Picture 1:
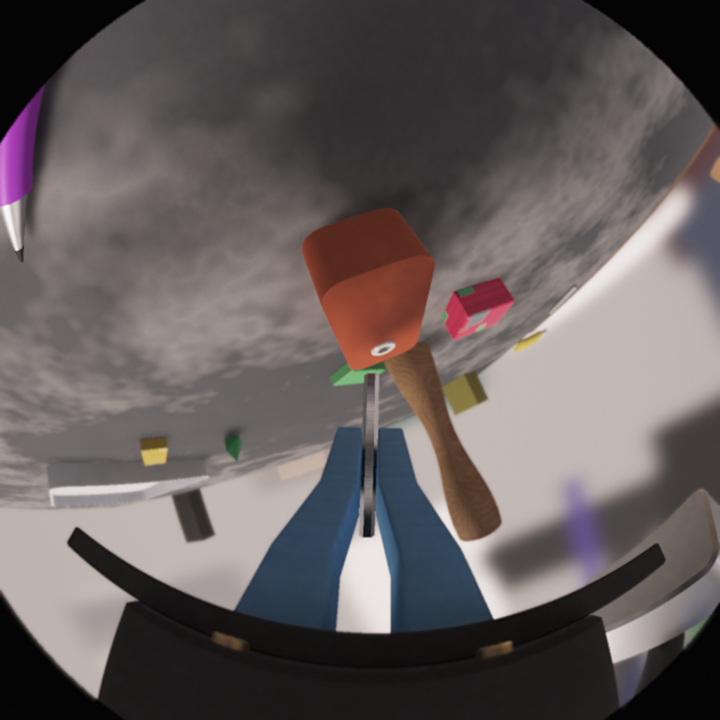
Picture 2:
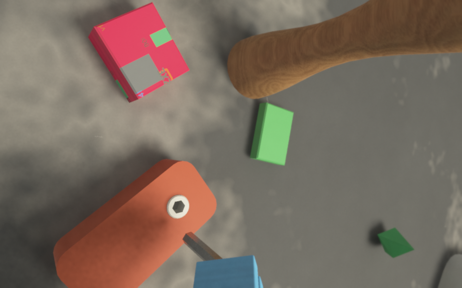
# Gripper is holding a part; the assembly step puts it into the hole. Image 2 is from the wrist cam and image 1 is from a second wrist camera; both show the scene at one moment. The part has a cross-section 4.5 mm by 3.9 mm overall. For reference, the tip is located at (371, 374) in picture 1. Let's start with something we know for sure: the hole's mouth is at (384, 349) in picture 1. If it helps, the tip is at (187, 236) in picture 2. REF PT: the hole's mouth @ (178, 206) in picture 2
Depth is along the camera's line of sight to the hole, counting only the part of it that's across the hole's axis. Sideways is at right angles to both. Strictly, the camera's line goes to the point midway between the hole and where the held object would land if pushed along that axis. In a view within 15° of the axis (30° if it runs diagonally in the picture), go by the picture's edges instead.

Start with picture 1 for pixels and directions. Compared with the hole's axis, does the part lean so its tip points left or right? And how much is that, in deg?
Right, 23°
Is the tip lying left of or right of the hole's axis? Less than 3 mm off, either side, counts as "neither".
Left
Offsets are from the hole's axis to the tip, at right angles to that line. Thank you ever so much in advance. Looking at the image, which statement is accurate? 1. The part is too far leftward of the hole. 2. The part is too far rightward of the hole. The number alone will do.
1
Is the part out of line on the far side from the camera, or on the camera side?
On the camera side, 6 mm.
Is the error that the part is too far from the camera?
No
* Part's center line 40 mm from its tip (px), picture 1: (367, 511)
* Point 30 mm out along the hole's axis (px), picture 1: (421, 435)
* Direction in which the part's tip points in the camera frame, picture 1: [0.03, -0.95, 0.30]
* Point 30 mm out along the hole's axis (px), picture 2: (220, 225)
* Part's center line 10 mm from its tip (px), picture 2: (205, 253)
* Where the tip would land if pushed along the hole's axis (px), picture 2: (178, 231)
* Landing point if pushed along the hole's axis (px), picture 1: (362, 352)
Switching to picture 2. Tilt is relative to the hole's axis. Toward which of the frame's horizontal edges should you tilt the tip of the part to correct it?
Toward the bottom edge
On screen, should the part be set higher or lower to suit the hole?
higher
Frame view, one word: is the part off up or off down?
down
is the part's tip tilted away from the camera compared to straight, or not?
no
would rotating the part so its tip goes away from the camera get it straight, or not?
yes
